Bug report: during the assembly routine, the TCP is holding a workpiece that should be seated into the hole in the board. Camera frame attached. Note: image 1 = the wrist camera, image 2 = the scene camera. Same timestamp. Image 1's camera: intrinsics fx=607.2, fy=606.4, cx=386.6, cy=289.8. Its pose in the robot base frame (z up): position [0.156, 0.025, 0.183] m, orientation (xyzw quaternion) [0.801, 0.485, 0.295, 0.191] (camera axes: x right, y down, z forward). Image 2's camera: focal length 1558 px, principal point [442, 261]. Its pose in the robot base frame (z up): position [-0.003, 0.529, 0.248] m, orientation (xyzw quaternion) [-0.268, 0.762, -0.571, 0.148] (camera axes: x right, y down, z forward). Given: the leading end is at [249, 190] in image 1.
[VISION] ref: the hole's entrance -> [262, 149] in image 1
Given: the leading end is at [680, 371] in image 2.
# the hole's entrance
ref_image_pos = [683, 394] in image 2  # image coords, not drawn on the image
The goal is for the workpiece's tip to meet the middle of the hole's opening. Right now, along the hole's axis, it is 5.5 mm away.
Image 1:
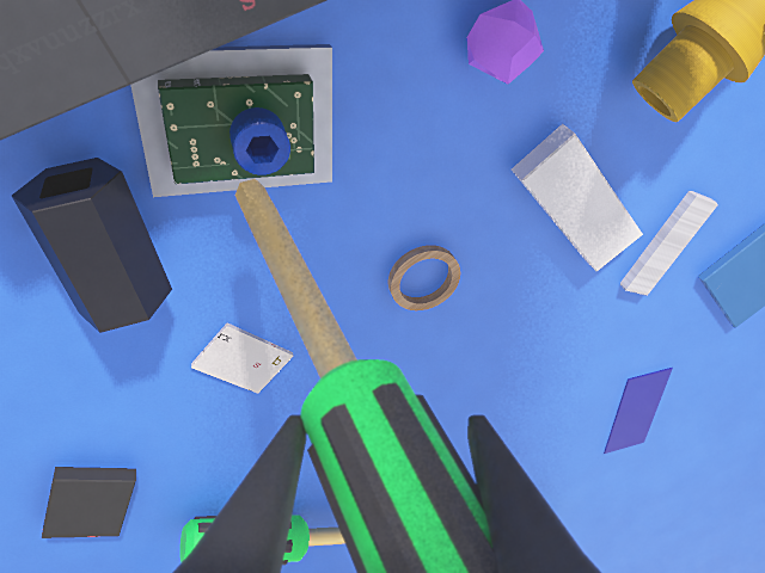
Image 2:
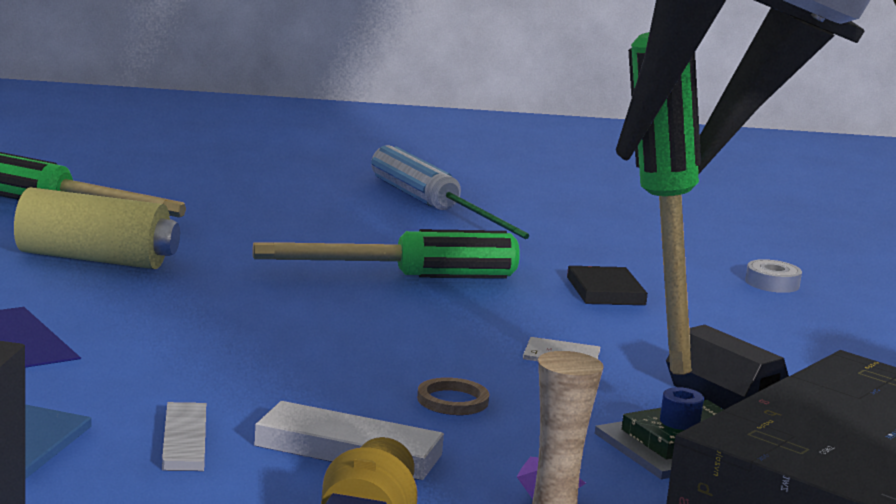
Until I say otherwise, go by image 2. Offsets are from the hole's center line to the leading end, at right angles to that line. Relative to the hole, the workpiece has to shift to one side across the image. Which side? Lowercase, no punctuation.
right
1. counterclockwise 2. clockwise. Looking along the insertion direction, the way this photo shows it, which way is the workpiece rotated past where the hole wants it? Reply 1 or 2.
1
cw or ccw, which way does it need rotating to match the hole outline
cw
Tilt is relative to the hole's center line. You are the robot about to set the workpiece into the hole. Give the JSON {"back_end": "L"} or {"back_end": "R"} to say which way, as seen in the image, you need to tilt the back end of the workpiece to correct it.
{"back_end": "R"}
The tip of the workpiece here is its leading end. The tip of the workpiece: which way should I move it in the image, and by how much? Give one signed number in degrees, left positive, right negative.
10°
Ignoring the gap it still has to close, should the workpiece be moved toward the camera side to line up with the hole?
Yes
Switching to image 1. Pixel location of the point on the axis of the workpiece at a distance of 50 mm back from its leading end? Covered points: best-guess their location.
[309, 309]
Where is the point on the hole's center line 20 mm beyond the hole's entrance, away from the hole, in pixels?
[272, 182]
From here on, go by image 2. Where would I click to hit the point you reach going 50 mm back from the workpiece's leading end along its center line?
[673, 249]
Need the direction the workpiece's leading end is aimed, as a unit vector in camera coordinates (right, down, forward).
[0.10, 0.95, 0.29]
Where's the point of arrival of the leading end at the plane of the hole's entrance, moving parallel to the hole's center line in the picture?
[679, 384]
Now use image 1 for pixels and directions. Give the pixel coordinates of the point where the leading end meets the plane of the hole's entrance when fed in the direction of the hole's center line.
[247, 181]
